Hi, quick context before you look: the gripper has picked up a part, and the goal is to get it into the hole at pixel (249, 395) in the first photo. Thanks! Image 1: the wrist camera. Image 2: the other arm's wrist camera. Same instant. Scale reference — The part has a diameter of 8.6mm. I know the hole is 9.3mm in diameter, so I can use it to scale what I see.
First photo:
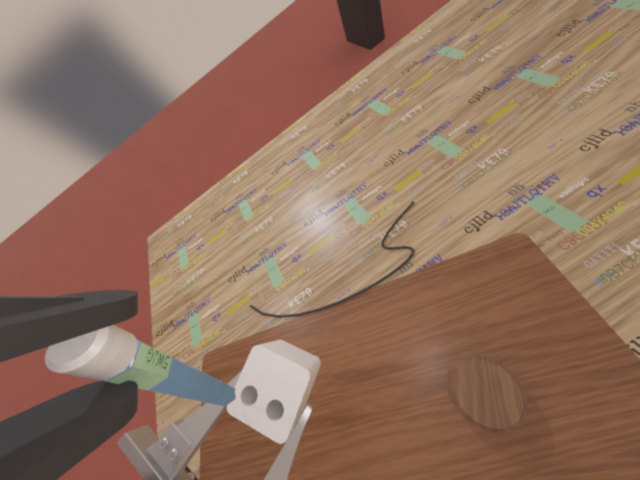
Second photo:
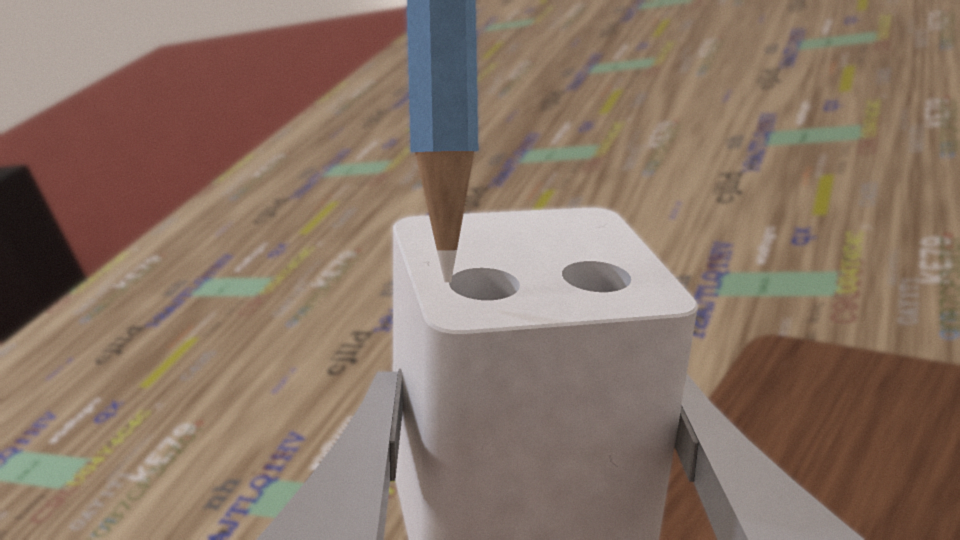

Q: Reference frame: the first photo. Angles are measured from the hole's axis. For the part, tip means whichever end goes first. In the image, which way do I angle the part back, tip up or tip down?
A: Tip up
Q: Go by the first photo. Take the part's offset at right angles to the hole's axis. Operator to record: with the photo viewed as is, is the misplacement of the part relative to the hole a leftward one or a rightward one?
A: Leftward
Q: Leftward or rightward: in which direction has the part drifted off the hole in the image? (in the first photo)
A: Leftward
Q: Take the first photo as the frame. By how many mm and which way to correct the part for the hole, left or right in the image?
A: 6.4 mm right
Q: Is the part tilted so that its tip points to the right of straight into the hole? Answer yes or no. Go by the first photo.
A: no
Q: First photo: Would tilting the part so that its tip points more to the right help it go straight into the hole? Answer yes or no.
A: yes
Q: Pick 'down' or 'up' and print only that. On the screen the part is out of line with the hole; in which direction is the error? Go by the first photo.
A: down
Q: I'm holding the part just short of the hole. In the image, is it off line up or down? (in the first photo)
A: down
